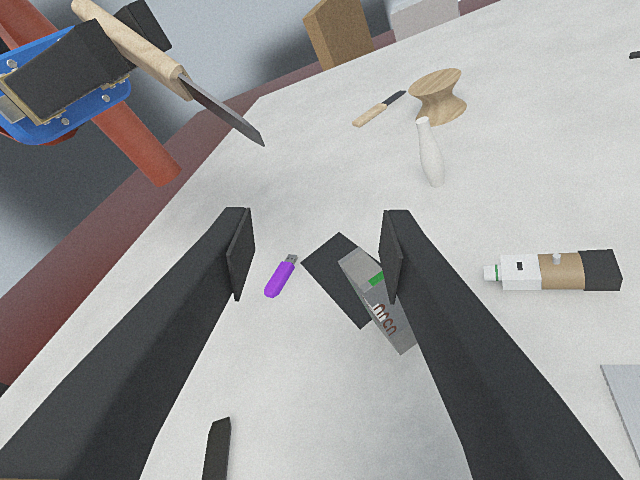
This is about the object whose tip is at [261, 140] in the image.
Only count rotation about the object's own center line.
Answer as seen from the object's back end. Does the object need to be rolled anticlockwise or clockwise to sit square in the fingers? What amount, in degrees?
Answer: 24.4 deg anticlockwise

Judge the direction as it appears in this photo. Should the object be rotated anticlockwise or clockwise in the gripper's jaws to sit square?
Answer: clockwise
